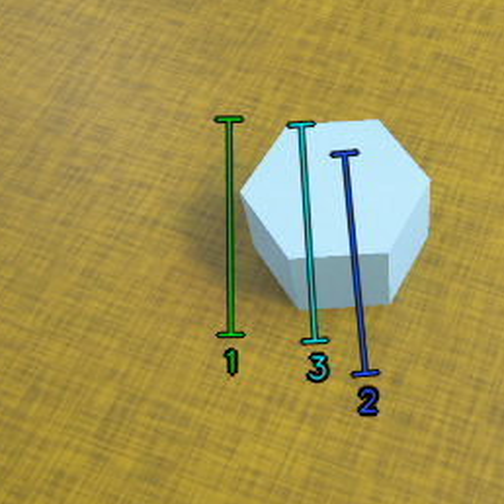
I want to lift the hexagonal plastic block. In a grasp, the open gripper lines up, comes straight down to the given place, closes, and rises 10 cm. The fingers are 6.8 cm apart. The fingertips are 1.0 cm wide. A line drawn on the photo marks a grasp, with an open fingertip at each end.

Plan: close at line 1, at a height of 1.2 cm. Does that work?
No.
